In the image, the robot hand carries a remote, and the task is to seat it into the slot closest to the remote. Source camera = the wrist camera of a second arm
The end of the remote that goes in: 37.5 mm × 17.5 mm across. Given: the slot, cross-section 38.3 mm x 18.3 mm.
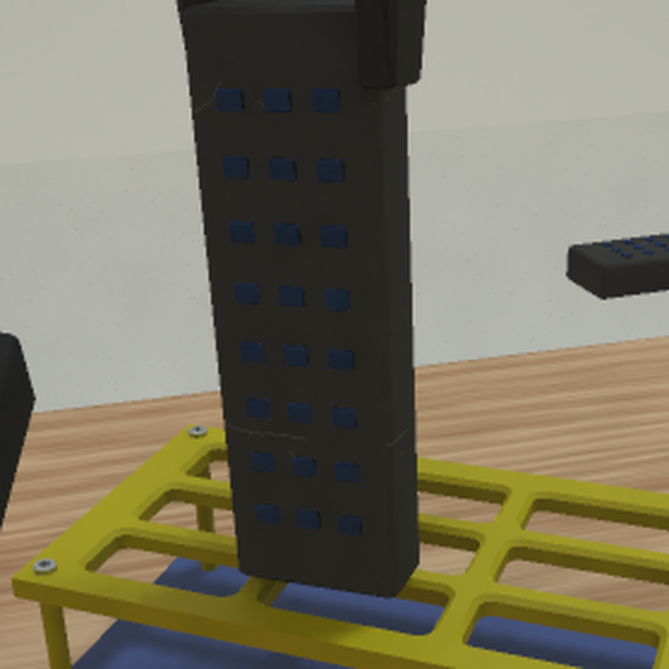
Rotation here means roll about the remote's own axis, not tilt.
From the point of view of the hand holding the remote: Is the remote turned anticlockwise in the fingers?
yes

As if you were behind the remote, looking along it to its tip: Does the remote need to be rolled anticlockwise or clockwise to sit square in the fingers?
clockwise

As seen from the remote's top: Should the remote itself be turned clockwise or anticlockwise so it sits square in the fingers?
clockwise

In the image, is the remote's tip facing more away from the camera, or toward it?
away
